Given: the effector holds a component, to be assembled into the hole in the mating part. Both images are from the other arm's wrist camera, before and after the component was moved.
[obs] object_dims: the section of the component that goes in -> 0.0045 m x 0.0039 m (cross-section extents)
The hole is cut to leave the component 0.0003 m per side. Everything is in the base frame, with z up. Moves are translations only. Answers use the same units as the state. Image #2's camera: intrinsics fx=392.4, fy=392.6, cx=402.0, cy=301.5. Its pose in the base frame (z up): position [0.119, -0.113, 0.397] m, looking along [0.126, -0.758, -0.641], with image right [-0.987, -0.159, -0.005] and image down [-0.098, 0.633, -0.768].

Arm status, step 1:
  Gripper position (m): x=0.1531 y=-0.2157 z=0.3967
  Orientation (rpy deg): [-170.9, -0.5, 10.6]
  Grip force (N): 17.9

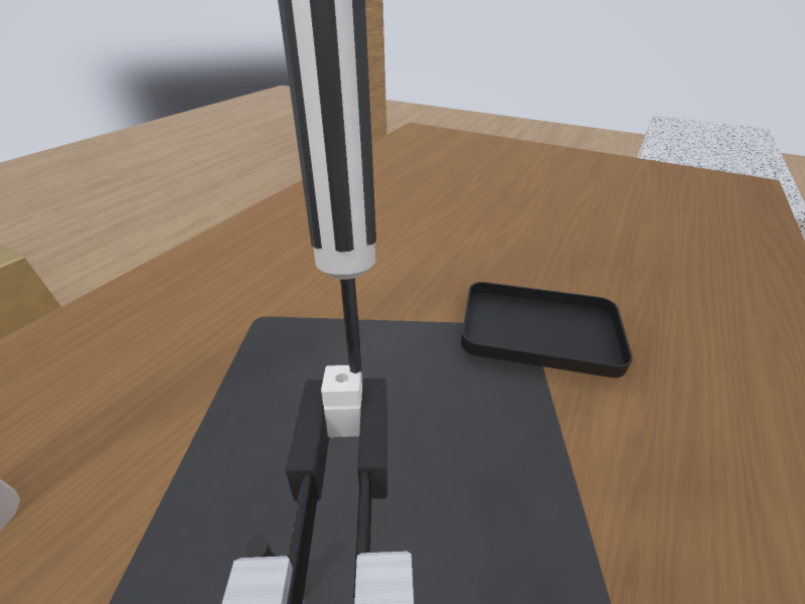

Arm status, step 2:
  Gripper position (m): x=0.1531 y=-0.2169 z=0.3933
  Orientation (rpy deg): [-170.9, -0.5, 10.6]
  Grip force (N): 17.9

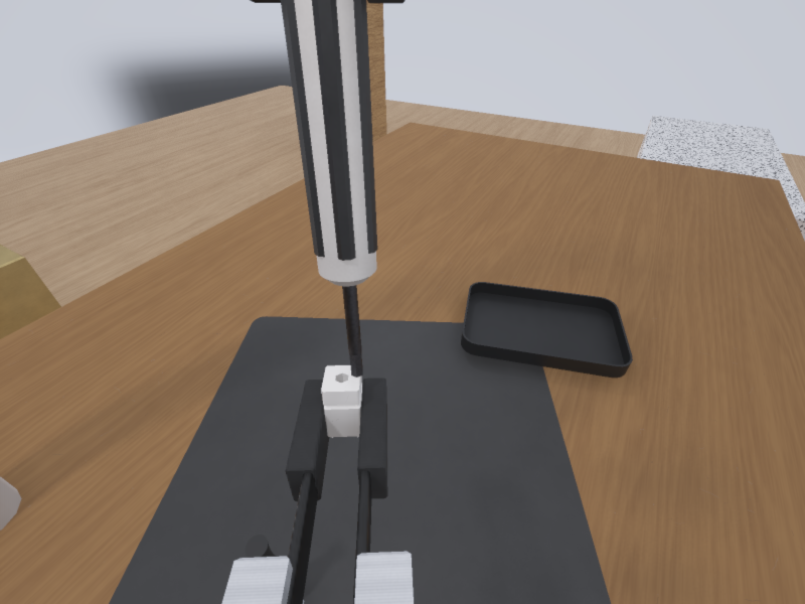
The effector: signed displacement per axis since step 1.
x=0.0000 y=-0.0012 z=-0.0034

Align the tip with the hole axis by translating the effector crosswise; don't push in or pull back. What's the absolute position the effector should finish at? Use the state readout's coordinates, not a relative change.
x=0.1580 y=-0.2143 z=0.3936
